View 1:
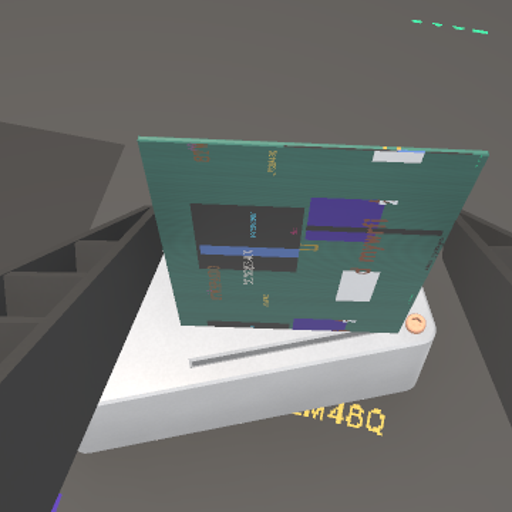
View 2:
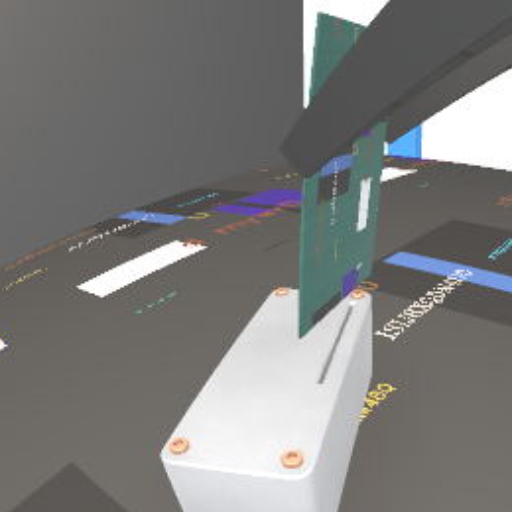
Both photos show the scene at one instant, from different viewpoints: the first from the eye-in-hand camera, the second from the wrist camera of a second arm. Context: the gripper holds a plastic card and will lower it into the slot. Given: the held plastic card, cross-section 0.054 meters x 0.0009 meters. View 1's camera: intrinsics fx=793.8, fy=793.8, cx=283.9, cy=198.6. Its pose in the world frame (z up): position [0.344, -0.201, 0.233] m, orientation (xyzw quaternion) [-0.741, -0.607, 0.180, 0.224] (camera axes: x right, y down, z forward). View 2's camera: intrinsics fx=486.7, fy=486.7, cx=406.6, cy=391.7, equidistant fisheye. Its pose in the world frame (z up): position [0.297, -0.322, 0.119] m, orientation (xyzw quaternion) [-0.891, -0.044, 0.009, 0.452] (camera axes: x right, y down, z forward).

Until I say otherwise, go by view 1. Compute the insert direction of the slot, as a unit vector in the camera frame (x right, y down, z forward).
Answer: [-0.01, 0.55, 0.83]
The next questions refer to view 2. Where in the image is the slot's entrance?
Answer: [338, 336]
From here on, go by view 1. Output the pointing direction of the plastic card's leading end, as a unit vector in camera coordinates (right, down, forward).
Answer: [-0.04, 0.47, 0.88]
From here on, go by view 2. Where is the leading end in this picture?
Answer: [339, 302]
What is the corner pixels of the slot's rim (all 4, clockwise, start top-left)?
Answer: [350, 303], [353, 303], [322, 380], [318, 380]
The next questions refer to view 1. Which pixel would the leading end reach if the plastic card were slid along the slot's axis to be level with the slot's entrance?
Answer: [289, 350]
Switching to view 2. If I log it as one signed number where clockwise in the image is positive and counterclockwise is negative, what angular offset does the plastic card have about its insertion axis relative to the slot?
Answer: 13°
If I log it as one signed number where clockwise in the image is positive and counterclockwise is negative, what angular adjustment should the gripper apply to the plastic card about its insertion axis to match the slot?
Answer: -13°
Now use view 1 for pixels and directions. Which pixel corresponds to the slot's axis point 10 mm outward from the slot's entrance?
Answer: [294, 328]
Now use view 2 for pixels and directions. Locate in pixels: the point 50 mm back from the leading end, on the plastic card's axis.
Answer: [351, 147]
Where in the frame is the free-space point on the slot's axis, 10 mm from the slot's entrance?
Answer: [336, 310]
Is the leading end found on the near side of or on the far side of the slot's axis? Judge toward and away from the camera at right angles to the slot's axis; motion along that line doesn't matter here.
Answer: Near side
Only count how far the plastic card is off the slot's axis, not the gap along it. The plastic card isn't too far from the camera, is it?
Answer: No, it isn't.
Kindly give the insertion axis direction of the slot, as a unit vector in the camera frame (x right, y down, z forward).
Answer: [-0.02, 0.81, 0.59]
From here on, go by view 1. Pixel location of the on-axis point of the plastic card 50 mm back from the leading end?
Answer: [301, 243]
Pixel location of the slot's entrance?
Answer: [293, 343]
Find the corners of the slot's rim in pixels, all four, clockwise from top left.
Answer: [195, 359], [388, 323], [390, 328], [196, 364]
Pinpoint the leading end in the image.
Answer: [289, 328]
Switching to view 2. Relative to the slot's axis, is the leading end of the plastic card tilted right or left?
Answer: Left
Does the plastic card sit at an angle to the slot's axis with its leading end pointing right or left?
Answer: Left
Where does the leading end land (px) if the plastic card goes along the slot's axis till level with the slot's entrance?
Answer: [341, 339]
